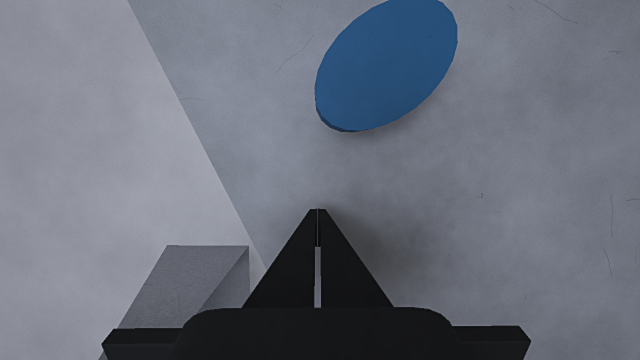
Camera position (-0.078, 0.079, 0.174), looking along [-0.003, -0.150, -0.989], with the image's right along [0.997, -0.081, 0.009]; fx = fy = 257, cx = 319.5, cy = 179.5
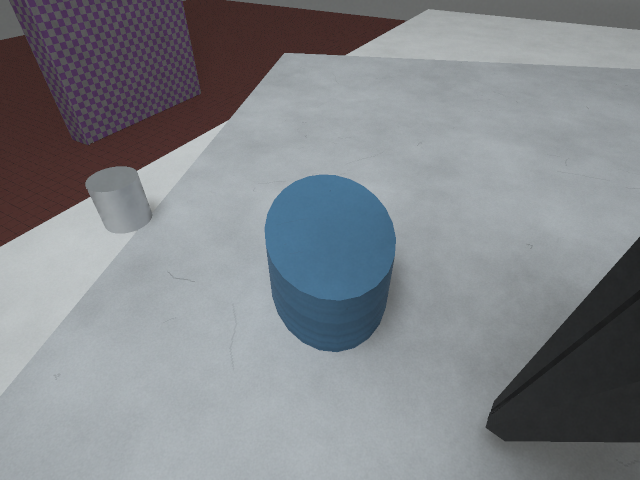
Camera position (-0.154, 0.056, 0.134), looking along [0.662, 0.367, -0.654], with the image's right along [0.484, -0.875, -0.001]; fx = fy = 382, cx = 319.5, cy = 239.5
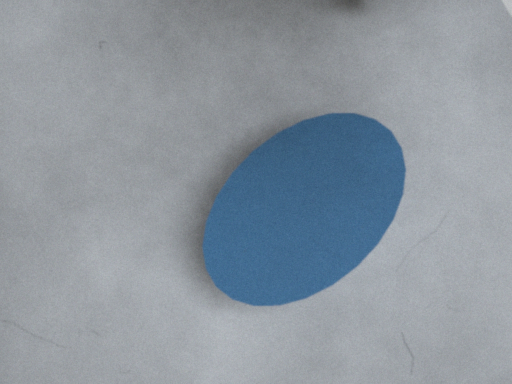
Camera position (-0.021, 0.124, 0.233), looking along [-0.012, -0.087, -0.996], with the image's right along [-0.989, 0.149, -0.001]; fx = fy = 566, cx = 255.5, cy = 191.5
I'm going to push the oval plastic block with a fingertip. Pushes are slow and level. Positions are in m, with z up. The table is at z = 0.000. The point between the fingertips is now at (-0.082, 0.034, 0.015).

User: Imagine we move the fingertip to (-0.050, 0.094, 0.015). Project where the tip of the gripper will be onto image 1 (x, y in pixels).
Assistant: (362, 111)

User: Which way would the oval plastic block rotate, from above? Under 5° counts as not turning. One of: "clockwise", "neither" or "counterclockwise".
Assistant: neither

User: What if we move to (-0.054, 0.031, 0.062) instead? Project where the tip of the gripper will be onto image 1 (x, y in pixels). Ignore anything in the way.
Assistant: (379, 241)

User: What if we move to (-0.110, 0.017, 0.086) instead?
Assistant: (246, 316)
